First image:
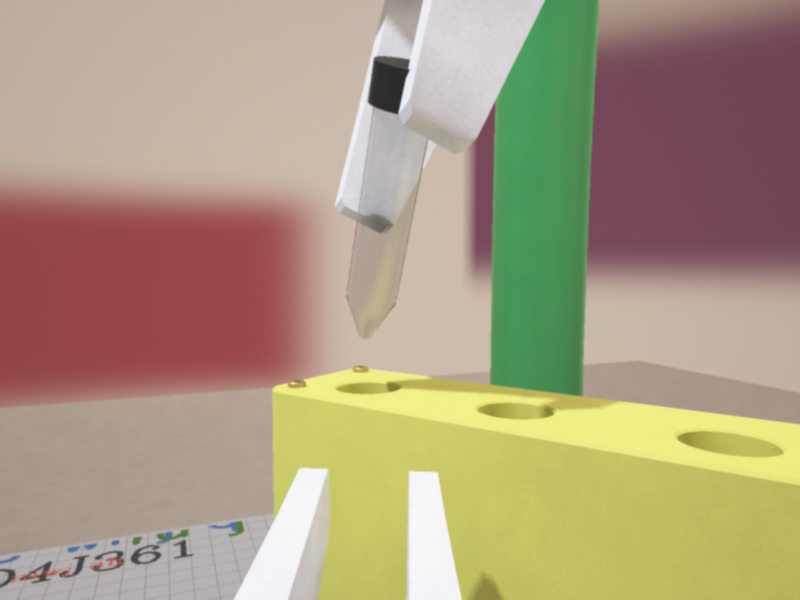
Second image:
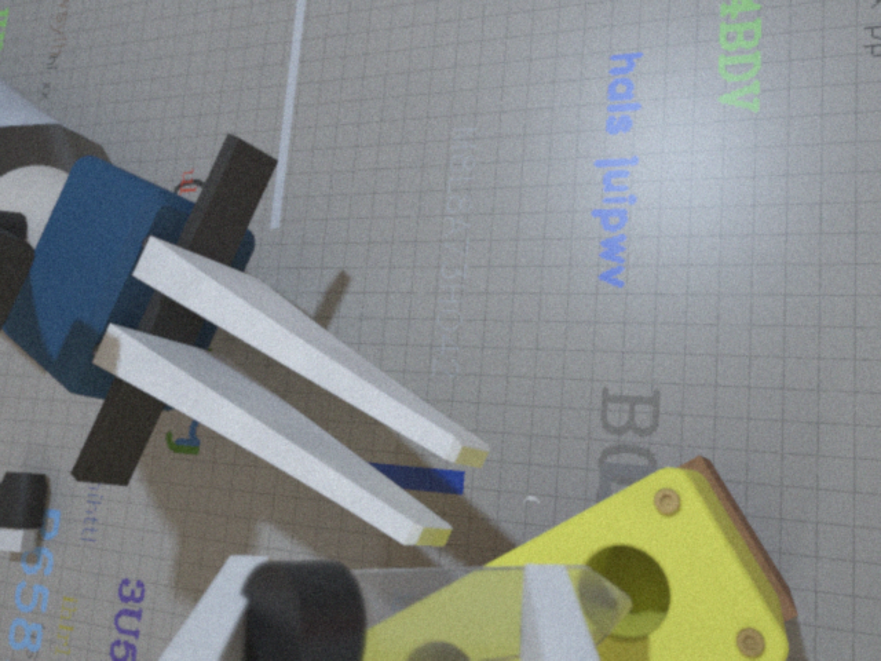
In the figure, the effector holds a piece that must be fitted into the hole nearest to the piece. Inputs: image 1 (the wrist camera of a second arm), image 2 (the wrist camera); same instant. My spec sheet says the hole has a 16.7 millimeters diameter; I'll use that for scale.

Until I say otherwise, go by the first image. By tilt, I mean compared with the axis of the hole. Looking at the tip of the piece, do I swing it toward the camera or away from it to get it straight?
Toward
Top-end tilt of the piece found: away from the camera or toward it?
The top end is tilted 27° toward the camera.
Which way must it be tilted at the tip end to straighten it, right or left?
right
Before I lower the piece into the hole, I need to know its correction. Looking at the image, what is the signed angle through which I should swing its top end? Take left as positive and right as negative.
8°
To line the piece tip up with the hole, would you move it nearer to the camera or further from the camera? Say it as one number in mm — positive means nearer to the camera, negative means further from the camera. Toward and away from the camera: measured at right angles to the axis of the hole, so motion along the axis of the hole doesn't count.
+1.9
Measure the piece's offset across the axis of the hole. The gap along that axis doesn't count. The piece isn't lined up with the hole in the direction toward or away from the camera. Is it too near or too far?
Too far
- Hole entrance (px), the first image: [367, 386]
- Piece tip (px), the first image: [364, 335]
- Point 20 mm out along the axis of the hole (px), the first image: [367, 310]
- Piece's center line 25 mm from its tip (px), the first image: [379, 249]
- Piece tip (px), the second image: [623, 603]
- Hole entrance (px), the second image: [623, 592]
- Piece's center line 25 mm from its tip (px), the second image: [520, 611]
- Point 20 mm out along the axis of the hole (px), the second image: [604, 608]
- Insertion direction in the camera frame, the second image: [0.36, 0.17, 0.92]
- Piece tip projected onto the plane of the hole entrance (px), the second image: [634, 593]
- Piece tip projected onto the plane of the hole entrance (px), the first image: [364, 385]
